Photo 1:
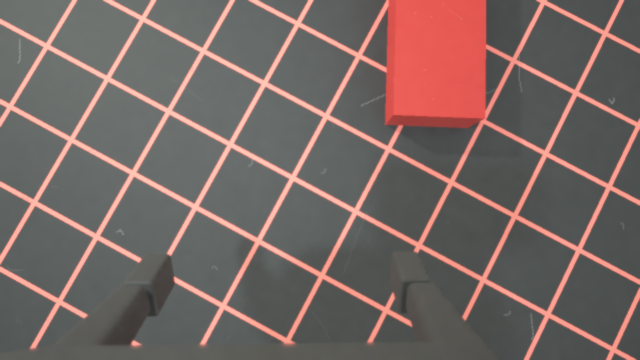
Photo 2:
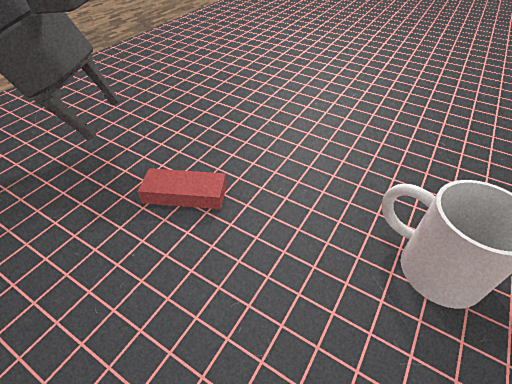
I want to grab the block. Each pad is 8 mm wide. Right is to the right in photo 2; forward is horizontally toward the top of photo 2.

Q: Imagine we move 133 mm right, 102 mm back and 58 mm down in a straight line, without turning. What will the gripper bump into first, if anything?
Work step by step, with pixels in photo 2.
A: Path of the gripper's tip: (104, 118) to (218, 220)
Height above the table: 55 mm to -2 mm
After 139 mm, a finger hits the block at (189, 171).
Answer: The block
